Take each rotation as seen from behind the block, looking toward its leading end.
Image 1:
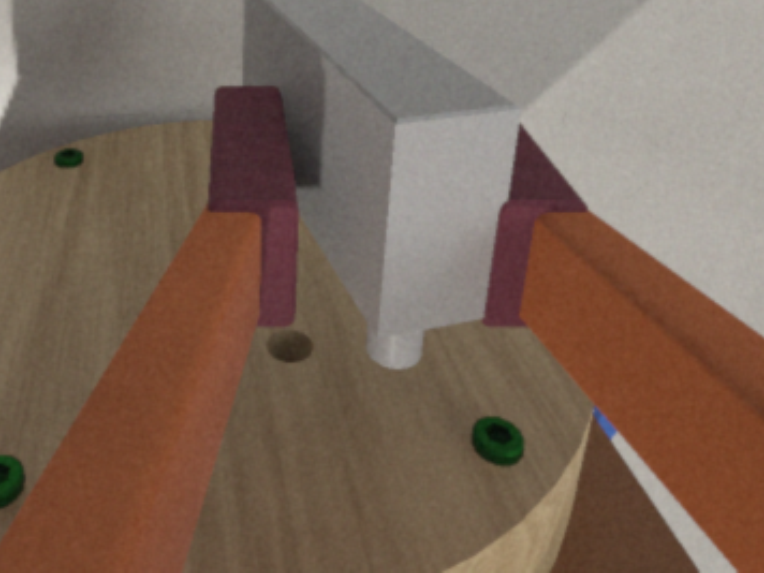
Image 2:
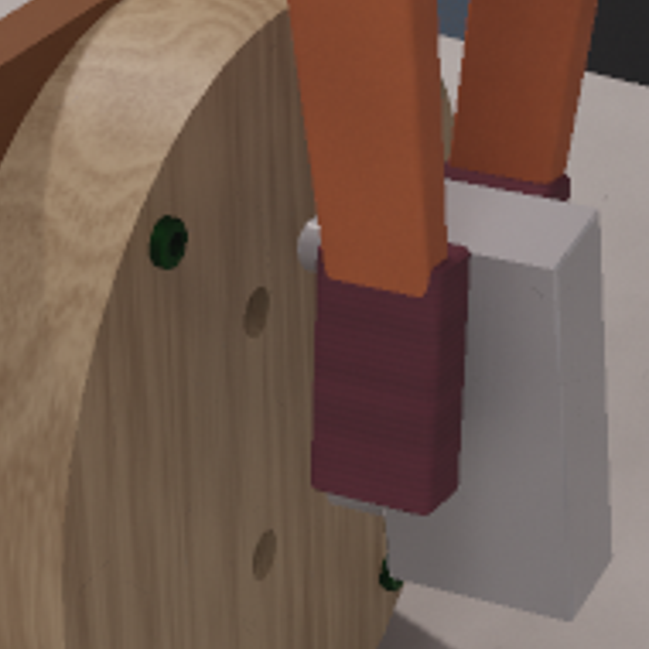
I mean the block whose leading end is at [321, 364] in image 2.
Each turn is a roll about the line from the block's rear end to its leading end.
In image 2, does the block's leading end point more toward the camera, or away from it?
away
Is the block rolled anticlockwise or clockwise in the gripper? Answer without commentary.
anticlockwise
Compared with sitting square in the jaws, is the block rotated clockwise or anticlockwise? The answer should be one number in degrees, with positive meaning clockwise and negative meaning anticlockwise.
-15
